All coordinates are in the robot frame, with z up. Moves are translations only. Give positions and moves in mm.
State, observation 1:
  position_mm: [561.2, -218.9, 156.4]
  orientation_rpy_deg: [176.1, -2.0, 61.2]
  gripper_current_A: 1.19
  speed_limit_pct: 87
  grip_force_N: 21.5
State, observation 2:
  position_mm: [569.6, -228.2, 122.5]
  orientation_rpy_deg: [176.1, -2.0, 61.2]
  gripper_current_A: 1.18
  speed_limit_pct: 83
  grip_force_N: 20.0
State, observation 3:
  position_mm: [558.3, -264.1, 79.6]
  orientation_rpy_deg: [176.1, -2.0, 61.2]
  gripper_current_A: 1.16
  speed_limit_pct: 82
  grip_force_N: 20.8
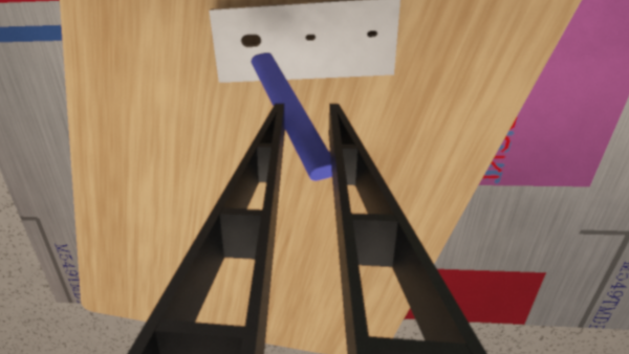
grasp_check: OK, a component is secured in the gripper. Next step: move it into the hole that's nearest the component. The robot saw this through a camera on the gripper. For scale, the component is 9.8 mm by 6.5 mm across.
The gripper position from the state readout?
[558.3, -264.1, 79.6]
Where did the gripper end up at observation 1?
[561.2, -218.9, 156.4]
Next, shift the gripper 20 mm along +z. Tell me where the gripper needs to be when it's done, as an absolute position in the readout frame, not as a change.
[558.3, -264.1, 99.6]
